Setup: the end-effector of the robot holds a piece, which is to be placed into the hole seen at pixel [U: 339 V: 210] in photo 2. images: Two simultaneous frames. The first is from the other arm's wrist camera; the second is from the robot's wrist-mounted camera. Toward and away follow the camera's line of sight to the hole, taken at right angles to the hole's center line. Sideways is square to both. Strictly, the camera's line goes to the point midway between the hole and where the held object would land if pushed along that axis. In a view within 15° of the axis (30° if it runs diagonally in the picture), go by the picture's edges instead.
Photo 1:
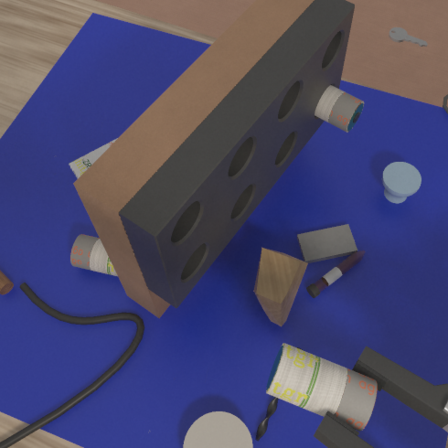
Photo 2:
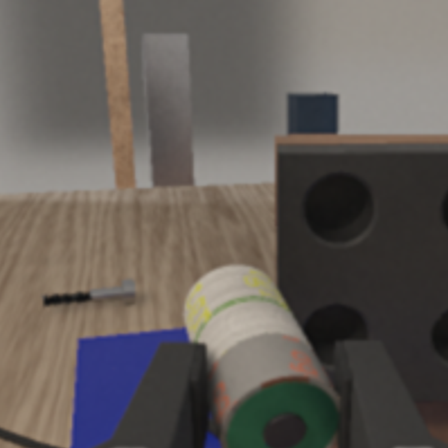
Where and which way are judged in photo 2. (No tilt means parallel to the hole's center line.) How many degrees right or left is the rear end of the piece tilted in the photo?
15° right.

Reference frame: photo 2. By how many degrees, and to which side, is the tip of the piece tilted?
15° to the left

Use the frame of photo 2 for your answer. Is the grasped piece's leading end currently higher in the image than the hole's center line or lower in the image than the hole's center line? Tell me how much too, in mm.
7.8 mm lower

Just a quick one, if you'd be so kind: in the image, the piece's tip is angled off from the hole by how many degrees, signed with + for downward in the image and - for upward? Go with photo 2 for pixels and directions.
-9°

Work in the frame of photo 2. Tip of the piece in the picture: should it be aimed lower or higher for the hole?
lower
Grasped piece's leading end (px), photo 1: [274, 367]
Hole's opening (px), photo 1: [187, 223]
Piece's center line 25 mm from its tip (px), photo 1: [320, 386]
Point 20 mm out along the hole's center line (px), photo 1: [216, 241]
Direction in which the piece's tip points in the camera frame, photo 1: [-0.93, -0.36, 0.05]
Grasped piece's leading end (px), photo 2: [232, 308]
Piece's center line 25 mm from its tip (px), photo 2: [254, 360]
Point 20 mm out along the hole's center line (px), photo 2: [345, 222]
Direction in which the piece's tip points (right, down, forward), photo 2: [-0.26, -0.45, 0.86]
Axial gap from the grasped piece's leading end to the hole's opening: 83.7 mm
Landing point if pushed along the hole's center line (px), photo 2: [243, 230]
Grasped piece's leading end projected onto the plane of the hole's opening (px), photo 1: [147, 279]

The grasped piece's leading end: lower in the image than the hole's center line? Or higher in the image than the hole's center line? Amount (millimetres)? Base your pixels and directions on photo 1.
38.0 mm lower

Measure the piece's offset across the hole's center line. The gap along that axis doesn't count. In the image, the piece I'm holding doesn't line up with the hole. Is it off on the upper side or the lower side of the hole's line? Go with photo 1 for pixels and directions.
lower
